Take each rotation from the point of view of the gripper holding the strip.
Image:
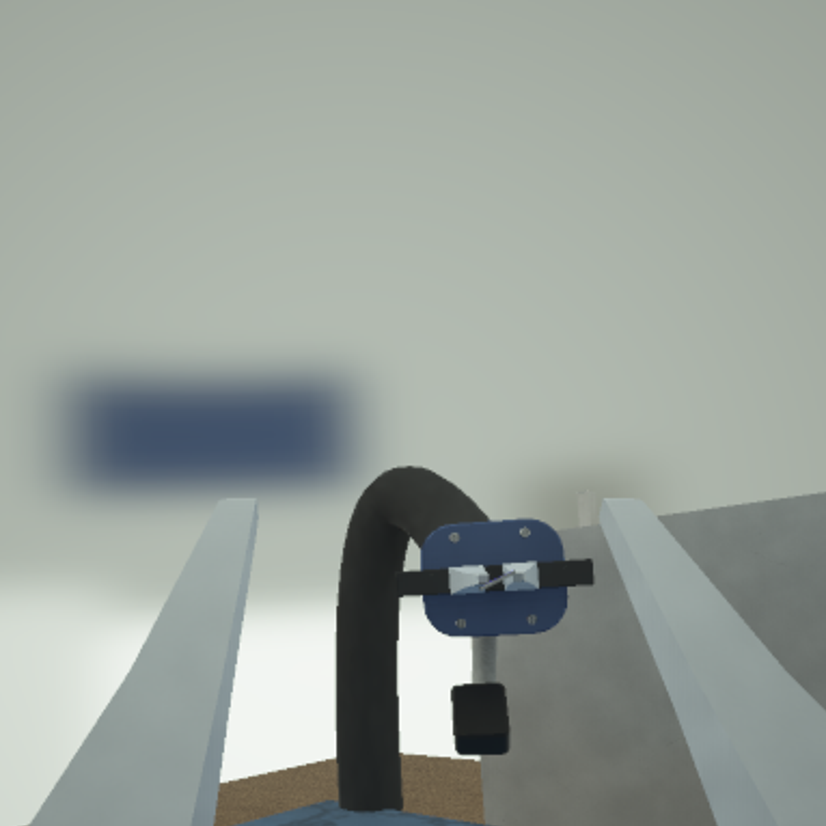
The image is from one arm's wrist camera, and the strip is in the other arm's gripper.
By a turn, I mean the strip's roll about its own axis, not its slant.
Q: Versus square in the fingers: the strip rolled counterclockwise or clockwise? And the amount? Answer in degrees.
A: 23.2° clockwise

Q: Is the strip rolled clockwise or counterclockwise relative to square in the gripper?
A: clockwise
